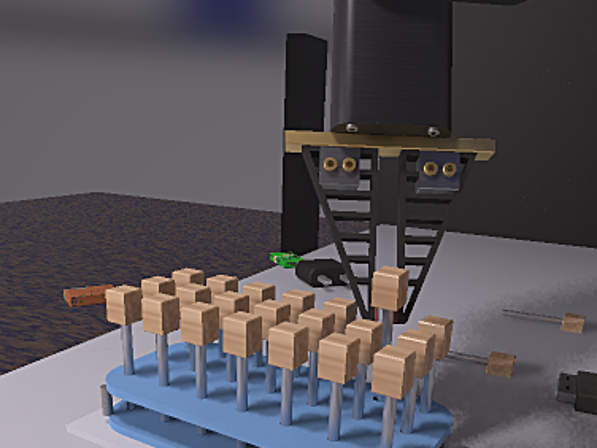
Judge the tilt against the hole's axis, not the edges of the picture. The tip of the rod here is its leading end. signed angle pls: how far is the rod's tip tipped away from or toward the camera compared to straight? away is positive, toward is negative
+4°
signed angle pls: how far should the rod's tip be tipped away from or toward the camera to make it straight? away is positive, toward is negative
-4°
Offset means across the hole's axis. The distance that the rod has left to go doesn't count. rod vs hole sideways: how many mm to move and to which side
2 mm, left
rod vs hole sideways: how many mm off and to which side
2 mm, right
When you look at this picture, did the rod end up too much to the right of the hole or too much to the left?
right
